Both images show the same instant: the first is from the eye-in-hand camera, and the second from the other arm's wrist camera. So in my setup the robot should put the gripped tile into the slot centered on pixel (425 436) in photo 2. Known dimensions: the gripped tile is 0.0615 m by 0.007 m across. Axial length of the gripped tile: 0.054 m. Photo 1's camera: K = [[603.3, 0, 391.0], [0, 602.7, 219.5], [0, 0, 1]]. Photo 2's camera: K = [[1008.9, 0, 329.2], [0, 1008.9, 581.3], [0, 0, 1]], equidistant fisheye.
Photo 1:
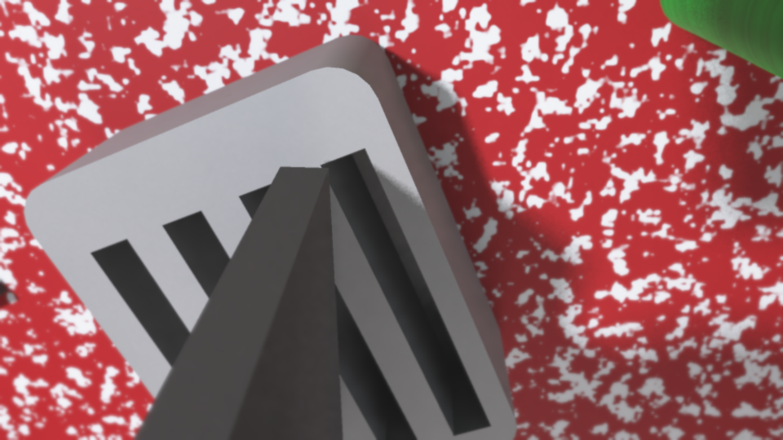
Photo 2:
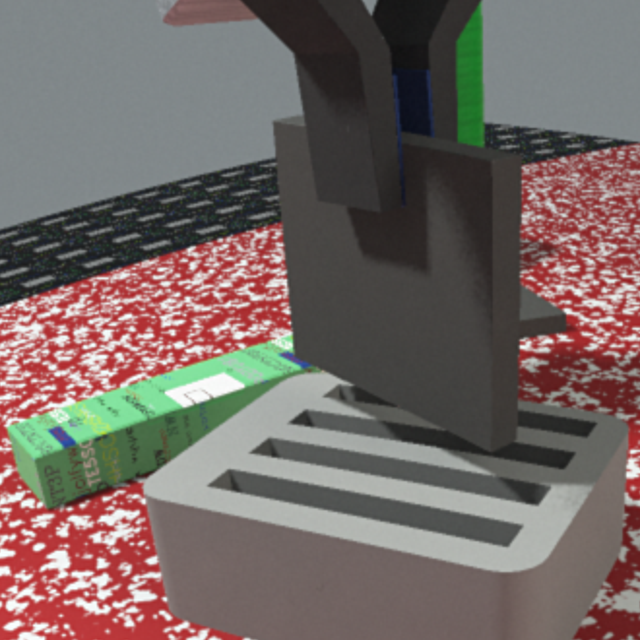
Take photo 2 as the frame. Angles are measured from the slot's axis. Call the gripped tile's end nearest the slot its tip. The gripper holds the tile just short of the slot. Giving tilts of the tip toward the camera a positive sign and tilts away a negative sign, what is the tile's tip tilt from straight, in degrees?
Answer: -3°
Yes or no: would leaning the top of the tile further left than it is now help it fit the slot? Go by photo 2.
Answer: yes
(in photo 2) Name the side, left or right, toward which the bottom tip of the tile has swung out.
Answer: left
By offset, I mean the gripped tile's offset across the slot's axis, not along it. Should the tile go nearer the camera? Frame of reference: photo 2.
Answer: Yes
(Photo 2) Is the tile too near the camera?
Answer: No
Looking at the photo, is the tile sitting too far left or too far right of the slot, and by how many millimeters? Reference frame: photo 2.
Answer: Too far left, 5.6 mm
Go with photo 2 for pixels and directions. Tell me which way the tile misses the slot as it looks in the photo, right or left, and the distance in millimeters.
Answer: Left, 5.6 millimeters
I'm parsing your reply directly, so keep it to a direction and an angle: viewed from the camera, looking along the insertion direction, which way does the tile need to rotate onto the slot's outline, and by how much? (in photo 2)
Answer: counterclockwise 23°
